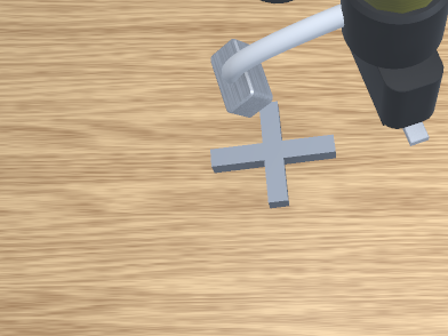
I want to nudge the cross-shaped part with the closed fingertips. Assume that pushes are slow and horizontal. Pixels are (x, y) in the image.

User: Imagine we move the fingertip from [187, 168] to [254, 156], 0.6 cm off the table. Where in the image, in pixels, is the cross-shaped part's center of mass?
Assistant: [273, 153]

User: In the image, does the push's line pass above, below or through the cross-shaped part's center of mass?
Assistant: Through it

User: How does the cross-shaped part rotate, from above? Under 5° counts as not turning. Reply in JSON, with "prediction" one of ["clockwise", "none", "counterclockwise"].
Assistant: {"prediction": "none"}
